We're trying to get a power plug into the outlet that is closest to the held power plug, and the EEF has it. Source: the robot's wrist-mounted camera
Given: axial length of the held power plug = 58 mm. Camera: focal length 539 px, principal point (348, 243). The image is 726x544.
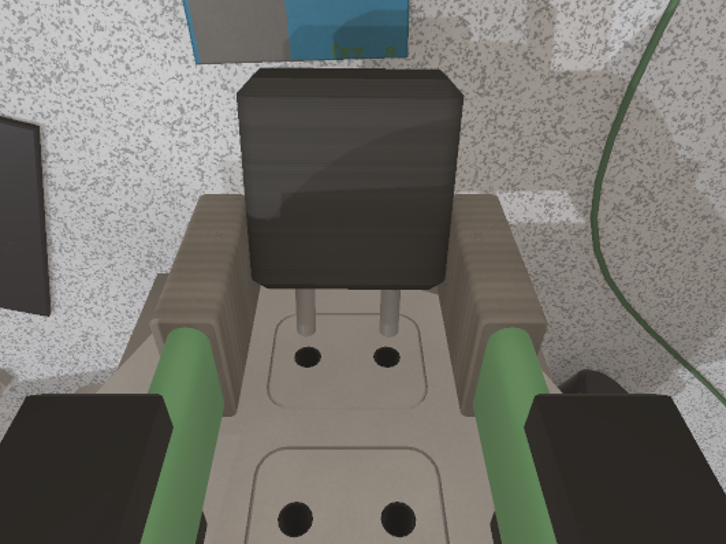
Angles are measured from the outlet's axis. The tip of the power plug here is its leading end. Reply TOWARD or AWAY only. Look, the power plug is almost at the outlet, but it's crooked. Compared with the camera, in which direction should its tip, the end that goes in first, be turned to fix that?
AWAY
